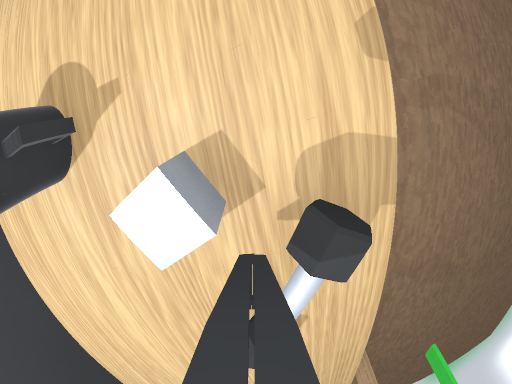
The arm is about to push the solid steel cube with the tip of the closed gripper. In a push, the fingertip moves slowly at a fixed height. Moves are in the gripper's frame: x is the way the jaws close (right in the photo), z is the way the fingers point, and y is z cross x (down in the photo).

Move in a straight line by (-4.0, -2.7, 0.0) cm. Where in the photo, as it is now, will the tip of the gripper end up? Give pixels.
(183, 217)

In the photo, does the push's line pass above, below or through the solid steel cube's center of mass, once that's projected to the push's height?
Above it

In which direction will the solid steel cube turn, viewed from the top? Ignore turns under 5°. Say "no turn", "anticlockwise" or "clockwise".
anticlockwise

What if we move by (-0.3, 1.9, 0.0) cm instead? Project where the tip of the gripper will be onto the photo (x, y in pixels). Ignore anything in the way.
(247, 280)

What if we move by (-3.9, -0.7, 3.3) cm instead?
(201, 221)
